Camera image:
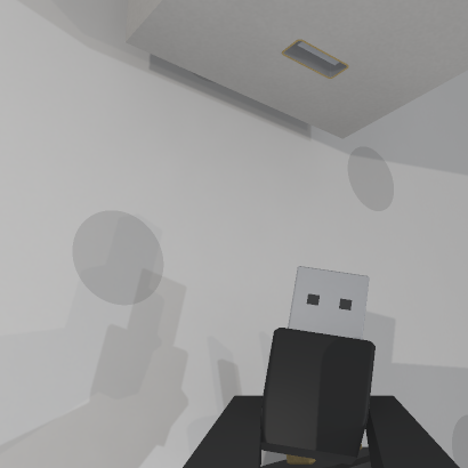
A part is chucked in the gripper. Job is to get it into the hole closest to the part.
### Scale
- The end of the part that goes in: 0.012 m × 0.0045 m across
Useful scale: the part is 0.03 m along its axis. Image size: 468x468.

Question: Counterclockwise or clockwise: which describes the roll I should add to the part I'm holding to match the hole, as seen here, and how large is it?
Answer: Clockwise, 39°.
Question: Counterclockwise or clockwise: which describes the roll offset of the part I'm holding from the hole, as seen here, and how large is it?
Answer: Counterclockwise, 39°.
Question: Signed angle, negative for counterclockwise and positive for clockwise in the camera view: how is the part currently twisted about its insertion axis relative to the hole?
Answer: -39°
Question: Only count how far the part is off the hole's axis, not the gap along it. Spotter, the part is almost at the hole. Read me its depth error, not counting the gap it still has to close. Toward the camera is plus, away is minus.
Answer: +2.8 mm
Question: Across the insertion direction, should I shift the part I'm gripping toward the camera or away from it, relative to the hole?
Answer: I should shift it away from the camera.
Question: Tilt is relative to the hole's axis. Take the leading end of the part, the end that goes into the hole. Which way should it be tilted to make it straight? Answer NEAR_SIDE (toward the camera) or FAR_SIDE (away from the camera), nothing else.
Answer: NEAR_SIDE
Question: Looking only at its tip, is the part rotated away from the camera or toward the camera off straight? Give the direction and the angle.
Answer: Away from the camera, 8°
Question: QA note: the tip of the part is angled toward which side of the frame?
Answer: Right
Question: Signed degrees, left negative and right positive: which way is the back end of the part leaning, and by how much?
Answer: -8°
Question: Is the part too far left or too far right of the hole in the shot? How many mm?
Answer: Right, 2.3 mm
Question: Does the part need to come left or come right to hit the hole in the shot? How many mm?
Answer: Left, 2.3 mm
